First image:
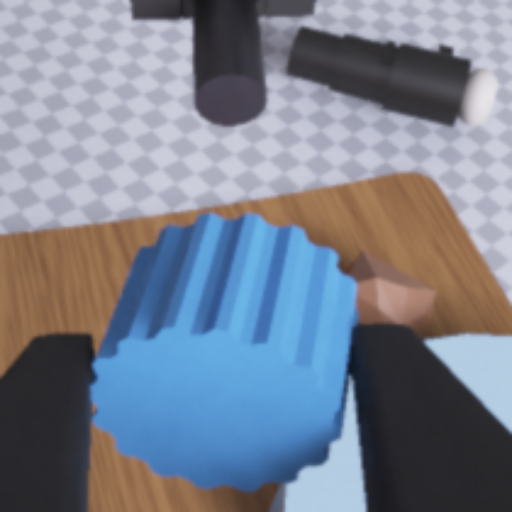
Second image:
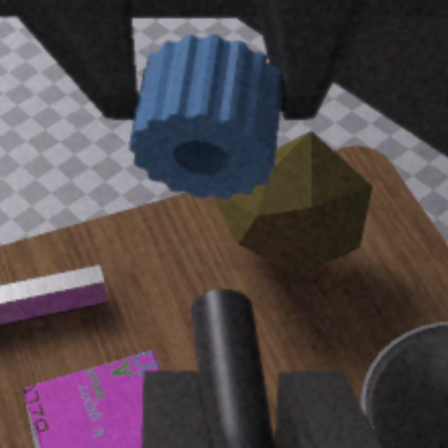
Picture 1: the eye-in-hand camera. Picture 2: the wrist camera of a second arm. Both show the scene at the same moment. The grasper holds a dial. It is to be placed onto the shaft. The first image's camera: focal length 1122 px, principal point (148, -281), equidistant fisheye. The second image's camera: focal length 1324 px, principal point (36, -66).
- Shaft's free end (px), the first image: (230, 101)
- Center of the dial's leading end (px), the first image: (242, 299)
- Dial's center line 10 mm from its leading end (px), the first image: (220, 383)
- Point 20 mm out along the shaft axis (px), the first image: (239, 256)
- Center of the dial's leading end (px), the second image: (200, 157)
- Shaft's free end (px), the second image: (221, 309)
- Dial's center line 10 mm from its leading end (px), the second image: (209, 98)
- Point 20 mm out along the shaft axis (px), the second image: (204, 185)
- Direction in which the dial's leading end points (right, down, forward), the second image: [-0.21, 0.71, -0.67]
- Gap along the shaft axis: 25 mm
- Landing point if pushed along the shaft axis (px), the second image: (221, 308)
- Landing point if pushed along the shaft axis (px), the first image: (230, 100)
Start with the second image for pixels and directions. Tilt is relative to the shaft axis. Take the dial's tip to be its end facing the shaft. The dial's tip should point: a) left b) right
b
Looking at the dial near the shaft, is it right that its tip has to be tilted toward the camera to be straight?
Yes
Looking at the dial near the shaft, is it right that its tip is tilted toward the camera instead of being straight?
No
